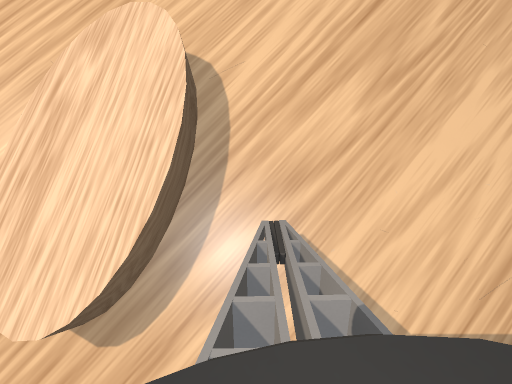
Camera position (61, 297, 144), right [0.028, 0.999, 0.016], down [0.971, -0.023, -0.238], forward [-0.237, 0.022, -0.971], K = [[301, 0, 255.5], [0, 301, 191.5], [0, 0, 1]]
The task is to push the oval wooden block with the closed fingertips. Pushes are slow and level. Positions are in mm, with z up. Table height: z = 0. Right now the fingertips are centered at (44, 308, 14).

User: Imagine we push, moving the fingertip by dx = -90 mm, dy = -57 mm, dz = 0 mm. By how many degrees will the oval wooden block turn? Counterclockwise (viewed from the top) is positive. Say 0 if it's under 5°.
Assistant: 23

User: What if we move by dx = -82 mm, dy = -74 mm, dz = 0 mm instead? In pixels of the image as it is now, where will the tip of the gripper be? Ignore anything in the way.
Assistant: (116, 62)

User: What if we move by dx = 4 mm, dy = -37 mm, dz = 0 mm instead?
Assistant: (187, 235)
